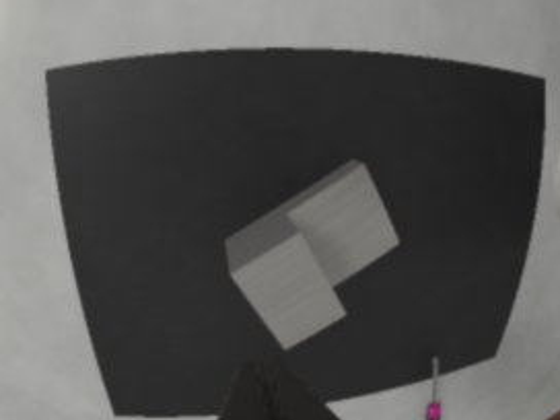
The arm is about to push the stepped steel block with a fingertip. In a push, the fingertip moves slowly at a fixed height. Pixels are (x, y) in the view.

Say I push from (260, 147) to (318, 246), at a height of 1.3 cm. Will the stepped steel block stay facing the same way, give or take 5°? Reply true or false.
false

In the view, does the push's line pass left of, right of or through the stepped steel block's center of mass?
Right of it

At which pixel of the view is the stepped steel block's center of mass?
(303, 259)
